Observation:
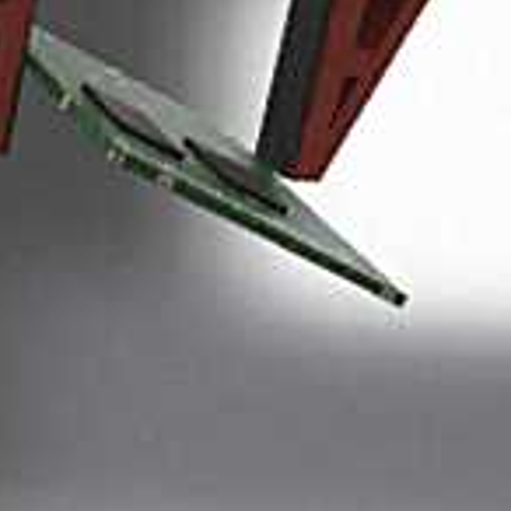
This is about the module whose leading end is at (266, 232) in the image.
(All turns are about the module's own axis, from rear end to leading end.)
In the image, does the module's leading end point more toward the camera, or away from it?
Toward
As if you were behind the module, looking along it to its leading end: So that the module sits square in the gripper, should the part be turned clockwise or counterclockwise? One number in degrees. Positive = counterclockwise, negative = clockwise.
-19
